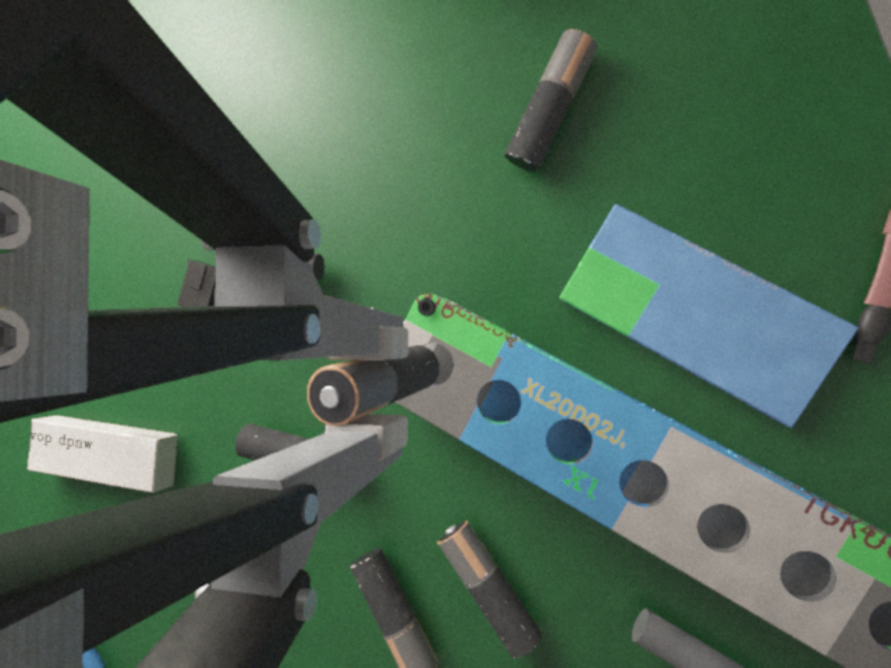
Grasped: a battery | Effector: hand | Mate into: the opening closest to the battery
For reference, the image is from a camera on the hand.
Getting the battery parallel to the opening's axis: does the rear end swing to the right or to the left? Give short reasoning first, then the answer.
Tip at [419, 367]
50 mm back along its center line: [331, 396]
If it were straight, that would be at [361, 377]
The difference has a component of 30.7 px to the left
At about 4.02 px/mm, that's 30.7 / 4.02 = 7.6 mm
Its rear end leans asin(7.6 / 50) = 9° that way, so its tip points to the right
So: Right
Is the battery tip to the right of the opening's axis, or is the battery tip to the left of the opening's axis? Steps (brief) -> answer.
Tip at [419, 367], opening at [432, 364]
Gap along the axis ≈ 28.9 mm
Pushed straight in, it lands at [440, 363]
Its miss has a component of 7.7 px to the right
Scale that way ≈ 2.59 px/mm
Offset = 7.7 / 2.59 = 3.0 mm
So: Right
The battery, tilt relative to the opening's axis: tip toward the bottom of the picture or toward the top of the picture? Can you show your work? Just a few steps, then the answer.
Tip at [419, 367]
50 mm back along its center line: [331, 396]
If it were straight, that would be at [361, 377]
The difference has a component of 19.6 px toward the bottom of the picture
At about 4.31 px/mm, that's 19.6 / 4.31 = 4.5 mm
Its rear end leans asin(4.5 / 50) = 5° that way, so its tip points toward the top of the picture
So: Up
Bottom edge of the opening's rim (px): [432, 385]
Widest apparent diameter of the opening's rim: 43 px
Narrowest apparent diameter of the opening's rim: 42 px
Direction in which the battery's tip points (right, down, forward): [0.37, -0.08, 0.93]
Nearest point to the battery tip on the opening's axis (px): [410, 368]
